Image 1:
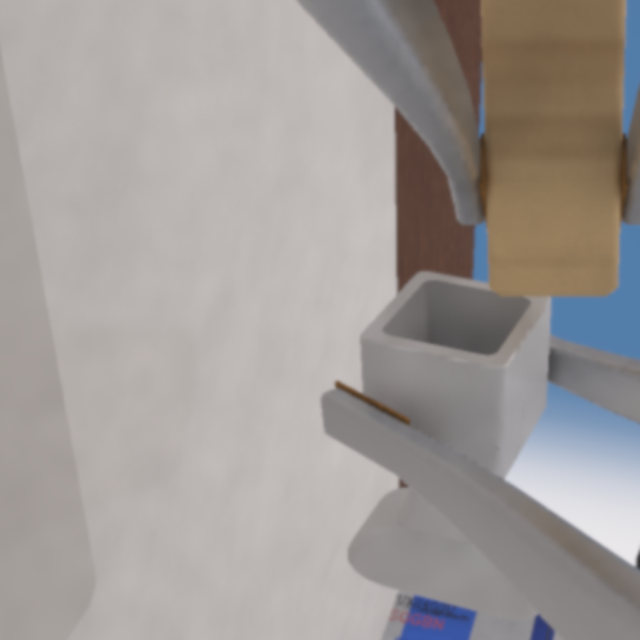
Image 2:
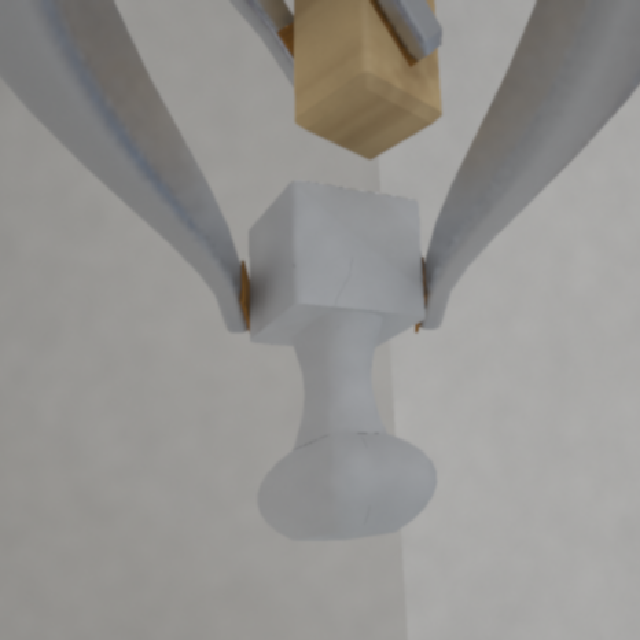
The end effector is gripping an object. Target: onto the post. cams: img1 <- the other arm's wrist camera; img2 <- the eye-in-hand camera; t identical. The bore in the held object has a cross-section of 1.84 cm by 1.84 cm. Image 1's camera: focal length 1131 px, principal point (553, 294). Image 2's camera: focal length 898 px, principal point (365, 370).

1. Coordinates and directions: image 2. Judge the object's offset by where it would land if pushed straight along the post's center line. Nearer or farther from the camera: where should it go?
nearer

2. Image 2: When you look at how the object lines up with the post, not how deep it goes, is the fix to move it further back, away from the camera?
No

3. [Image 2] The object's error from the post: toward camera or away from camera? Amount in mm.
Away from camera, 13.7 mm.

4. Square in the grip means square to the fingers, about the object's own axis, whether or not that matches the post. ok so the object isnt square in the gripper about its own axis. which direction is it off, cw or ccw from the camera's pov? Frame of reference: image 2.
cw

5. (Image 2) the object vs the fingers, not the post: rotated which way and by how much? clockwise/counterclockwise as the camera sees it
clockwise, 24°

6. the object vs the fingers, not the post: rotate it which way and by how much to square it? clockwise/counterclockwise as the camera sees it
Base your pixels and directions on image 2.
counterclockwise, 24°

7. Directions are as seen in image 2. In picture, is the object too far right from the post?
No

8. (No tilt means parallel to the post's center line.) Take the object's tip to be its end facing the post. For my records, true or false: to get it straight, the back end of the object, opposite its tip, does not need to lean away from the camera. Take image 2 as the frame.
True

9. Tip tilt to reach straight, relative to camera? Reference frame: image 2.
4° away from the camera.

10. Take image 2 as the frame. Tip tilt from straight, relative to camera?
4° toward the camera.

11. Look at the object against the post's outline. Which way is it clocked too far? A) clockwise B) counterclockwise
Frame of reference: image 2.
B

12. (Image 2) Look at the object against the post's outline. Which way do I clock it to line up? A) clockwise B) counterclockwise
A
